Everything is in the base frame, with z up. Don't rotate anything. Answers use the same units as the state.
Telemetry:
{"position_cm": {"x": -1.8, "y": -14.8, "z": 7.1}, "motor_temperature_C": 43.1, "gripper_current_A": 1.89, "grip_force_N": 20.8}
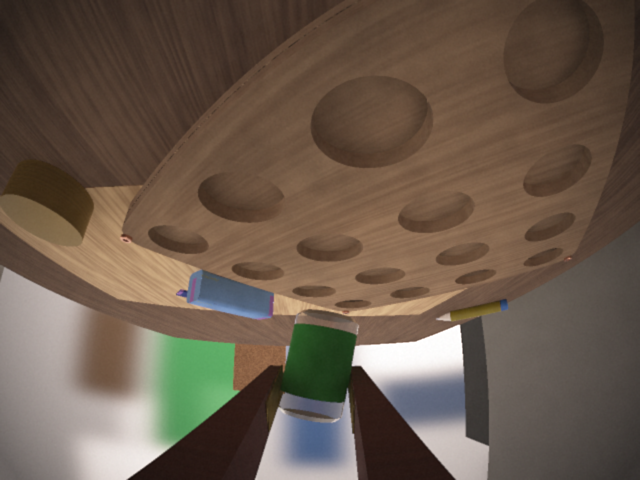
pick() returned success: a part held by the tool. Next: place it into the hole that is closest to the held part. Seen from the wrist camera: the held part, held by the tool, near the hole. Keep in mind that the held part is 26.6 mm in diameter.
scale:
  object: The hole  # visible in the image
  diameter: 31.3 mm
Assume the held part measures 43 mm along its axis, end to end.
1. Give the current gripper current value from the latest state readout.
1.89 A

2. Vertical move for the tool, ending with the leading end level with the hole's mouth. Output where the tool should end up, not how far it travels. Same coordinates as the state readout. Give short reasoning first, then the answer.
Now at {"x": -1.8, "y": -14.8, "z": 7.1}
Move by {"x": 0.0, "y": 0.0, "z": -3.2}
x: -1.8 + 0.0 = -1.8
y: -14.8 + 0.0 = -14.8
z: 7.1 - 3.2 = 3.9
So: {"x": -1.8, "y": -14.8, "z": 3.9}
